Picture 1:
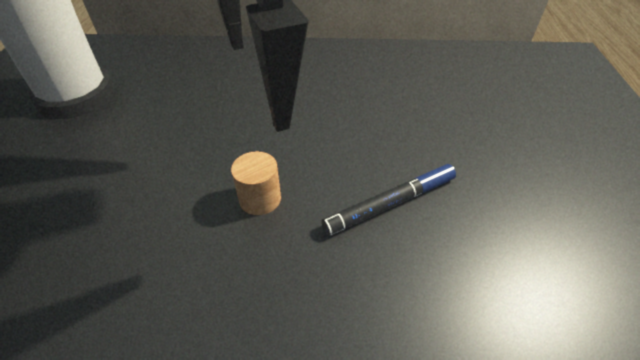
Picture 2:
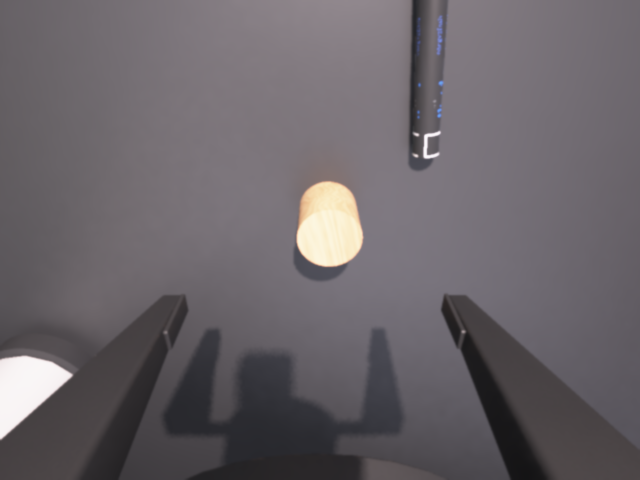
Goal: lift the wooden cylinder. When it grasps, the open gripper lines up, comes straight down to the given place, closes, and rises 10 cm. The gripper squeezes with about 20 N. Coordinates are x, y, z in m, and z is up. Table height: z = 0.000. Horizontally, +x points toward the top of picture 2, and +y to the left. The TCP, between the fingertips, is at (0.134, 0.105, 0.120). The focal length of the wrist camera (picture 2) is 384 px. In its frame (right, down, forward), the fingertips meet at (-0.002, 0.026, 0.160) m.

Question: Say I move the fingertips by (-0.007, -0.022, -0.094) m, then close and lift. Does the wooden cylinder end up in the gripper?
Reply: Yes

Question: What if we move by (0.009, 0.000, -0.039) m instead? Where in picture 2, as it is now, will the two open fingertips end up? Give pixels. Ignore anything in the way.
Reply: (206, 236) and (422, 236)

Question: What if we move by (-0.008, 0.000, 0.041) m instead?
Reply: (156, 400) and (472, 399)

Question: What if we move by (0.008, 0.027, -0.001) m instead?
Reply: (115, 285) and (377, 285)

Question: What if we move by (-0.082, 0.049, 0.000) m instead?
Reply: (120, 424) and (323, 423)
